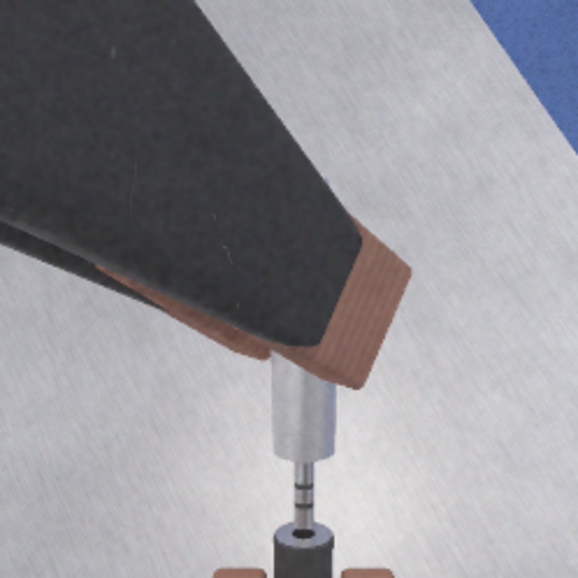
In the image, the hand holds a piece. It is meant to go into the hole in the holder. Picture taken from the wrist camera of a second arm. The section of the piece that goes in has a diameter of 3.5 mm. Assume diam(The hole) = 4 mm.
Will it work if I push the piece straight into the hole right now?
Yes. It's lined up and straight, so guide it straight in.

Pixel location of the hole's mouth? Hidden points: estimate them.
(303, 533)

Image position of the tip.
(304, 527)

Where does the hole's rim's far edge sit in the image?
(303, 528)

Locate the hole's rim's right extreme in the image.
(315, 533)

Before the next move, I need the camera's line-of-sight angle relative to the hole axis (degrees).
61.7°

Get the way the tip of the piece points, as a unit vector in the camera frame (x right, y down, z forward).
[0.00, 0.92, 0.40]

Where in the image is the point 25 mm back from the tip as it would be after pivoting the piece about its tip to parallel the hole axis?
(304, 384)

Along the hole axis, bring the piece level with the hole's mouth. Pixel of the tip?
(304, 533)

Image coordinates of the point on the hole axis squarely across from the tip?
(303, 527)
